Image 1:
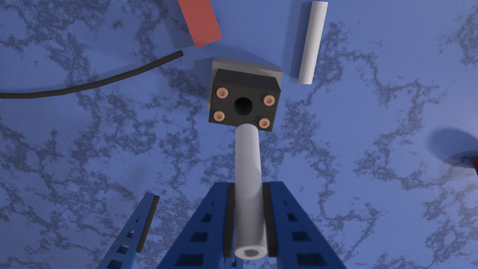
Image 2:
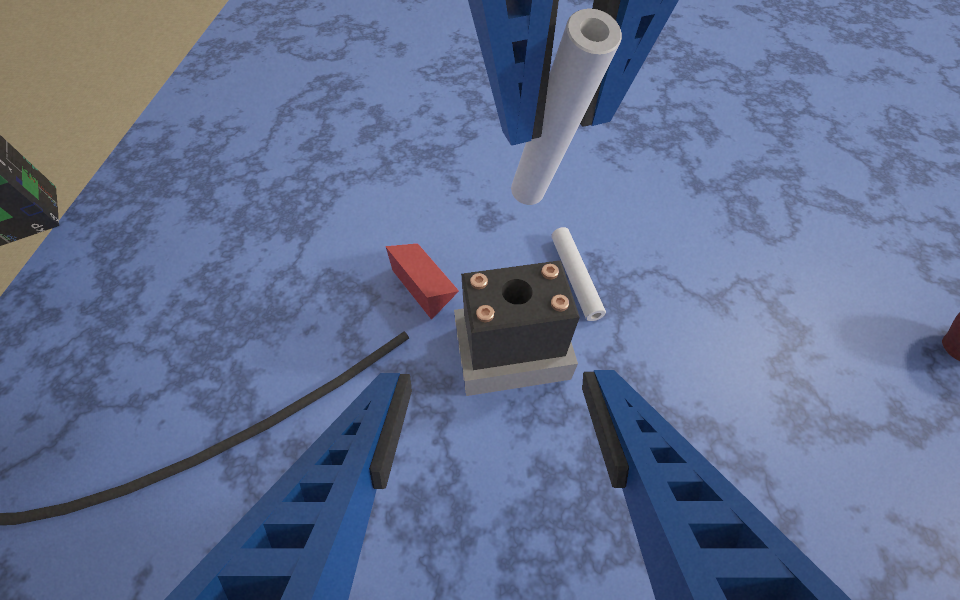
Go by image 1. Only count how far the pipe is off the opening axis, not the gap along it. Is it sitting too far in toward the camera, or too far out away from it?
Too far in toward the camera
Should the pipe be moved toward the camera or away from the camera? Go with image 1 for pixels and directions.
away from the camera
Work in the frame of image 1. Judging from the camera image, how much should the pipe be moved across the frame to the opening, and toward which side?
1.7 mm toward the left
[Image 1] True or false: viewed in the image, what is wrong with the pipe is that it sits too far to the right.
True
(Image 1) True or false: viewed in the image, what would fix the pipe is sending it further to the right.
False
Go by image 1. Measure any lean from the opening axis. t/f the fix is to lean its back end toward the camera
true
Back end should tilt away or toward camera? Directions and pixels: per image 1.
toward
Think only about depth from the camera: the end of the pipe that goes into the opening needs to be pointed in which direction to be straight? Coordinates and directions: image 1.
Away from the camera
